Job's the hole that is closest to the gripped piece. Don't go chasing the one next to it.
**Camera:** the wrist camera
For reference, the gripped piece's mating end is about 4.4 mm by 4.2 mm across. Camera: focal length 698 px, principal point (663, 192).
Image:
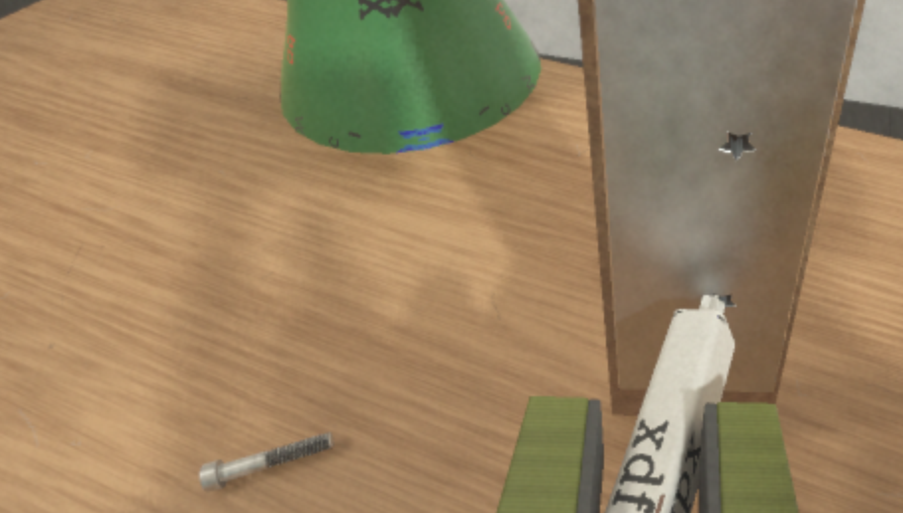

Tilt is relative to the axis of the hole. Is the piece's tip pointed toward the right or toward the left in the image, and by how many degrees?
Toward the right, 15.2°
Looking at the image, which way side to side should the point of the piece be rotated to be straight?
Left
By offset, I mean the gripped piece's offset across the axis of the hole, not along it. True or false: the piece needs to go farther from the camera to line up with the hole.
True
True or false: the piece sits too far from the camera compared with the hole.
False
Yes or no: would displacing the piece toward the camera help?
No
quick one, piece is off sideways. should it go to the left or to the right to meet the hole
to the right
